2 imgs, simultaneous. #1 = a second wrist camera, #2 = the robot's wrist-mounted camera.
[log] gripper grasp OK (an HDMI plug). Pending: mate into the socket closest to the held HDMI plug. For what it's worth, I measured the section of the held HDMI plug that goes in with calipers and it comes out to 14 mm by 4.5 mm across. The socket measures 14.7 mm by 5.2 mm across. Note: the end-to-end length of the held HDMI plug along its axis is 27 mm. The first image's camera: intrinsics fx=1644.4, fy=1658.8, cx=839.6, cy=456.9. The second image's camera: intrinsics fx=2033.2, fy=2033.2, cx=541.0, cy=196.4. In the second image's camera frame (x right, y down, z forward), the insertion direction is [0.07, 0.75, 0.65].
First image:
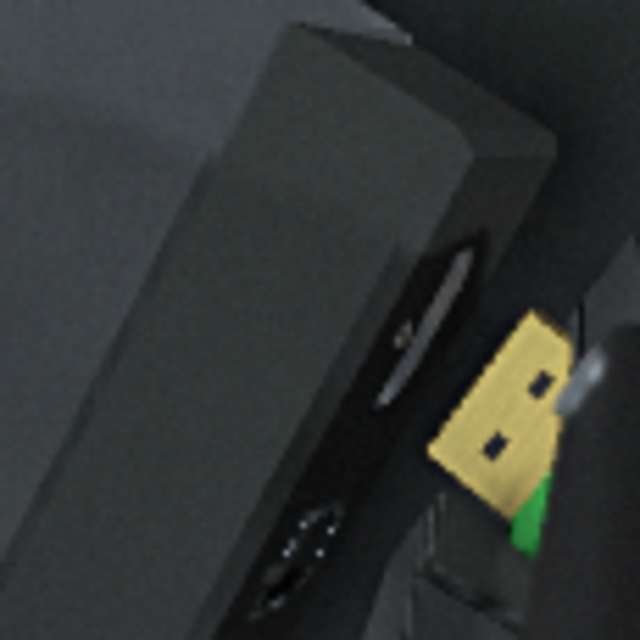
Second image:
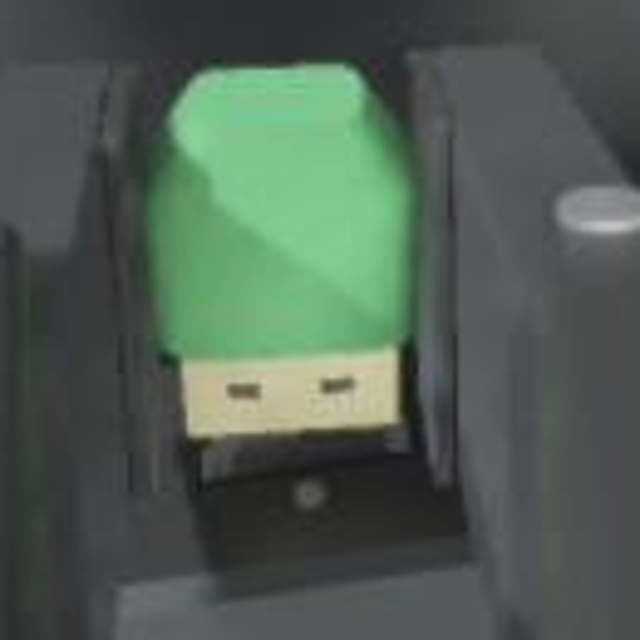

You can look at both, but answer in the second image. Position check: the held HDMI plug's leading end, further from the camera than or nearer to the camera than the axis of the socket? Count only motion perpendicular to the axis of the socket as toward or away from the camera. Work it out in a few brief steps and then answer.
The second image: leading end at (292, 408), socket at (306, 439)
The first image: leading end at (484, 377), socket at (427, 328)
Let g be the gap along the axis, d the offset away from the second image's camera, and s the offset to the right in the second image
s ≈ -0.5 mm
In the second image it looks 2.3 mm out along the axis: 0.69 g + 0.72 d = 2.3
In the first image it looks 5.8 mm out along the axis: 0.97 g + 0.23 d + 0.1 s = 5.8
Solving: g = 6.8 mm, d = -3.3 mm
=> nearer
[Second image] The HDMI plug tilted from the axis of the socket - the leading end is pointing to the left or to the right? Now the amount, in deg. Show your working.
Leading end at (292, 408)
20 mm back along its center line: (280, 185)
If it were straight, that would be at (242, 188)
The difference has a component of 37.9 px to the right
At about 16.16 px/mm, that's 37.9 / 16.16 = 2.3 mm
Its back end leans asin(2.3 / 20) = 7° that way, so its leading end points to the left
=> 7 degrees left
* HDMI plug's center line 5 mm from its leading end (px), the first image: (534, 417)
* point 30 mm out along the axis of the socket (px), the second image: (234, 114)
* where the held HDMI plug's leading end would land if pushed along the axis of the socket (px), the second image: (307, 474)
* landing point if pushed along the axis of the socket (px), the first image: (411, 331)
